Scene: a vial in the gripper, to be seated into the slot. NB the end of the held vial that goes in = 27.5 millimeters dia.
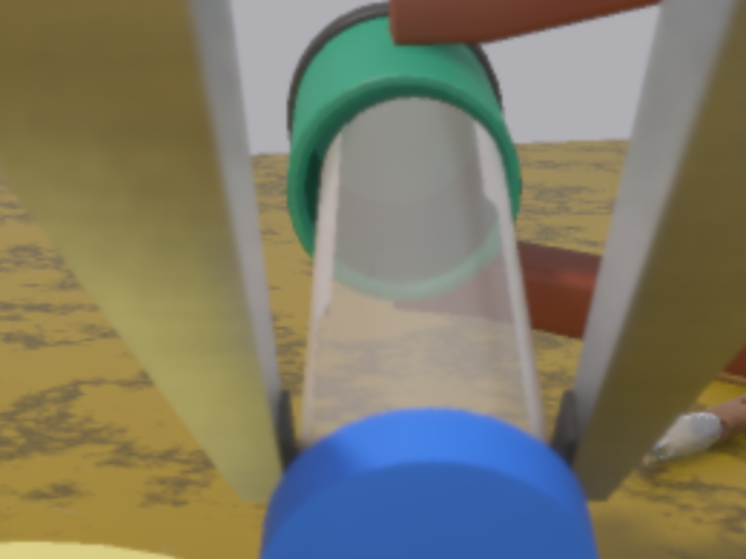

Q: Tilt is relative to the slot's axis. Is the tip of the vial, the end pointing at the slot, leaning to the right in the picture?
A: Yes

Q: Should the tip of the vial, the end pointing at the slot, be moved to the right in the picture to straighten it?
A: No

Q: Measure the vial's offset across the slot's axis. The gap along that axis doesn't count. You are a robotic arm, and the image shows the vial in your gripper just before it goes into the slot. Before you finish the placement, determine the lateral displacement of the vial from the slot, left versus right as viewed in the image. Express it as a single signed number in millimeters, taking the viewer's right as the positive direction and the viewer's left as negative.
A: +1 mm

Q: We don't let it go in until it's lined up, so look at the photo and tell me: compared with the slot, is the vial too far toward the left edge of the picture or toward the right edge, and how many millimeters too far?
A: Toward the right edge, 1 mm

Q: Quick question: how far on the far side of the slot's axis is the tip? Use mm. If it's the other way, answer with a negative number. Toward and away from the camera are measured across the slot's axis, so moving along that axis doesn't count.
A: -2

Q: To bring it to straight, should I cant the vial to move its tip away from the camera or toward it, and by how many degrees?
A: Tip away from the camera, 7°

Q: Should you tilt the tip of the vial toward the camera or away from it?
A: away

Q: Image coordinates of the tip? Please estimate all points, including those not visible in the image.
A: (412, 182)

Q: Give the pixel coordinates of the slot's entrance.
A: (404, 192)

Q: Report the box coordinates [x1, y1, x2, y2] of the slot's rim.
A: [304, 93, 503, 285]

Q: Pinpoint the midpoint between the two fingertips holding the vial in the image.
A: (423, 482)

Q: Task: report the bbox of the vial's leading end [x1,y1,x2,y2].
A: [331, 105, 494, 255]

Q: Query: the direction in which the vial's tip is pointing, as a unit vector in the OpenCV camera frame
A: [0.01, -0.58, 0.82]

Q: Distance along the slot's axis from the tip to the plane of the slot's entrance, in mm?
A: 3 mm

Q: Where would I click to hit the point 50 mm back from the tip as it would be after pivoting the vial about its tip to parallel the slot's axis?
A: (431, 309)

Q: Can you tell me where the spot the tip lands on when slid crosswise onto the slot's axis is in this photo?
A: (405, 199)

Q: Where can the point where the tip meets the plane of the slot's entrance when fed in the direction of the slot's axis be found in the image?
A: (411, 176)
